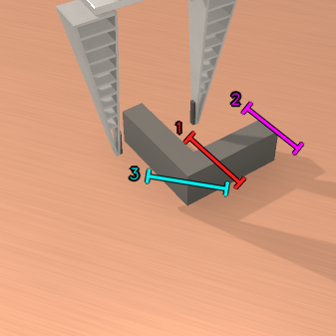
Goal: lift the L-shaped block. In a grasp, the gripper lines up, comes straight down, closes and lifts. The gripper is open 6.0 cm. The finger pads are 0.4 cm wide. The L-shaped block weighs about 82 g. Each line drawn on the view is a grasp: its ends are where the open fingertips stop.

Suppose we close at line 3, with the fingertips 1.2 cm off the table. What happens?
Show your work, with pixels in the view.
Open fingertips: (148, 176) and (226, 188)
Way in: clear.
The fingers overlap it by 1.9 cm from their tips.
They meet a corner or a slope.
That's too steep for friction to hold.
Answer: It slips out as the fingers close.
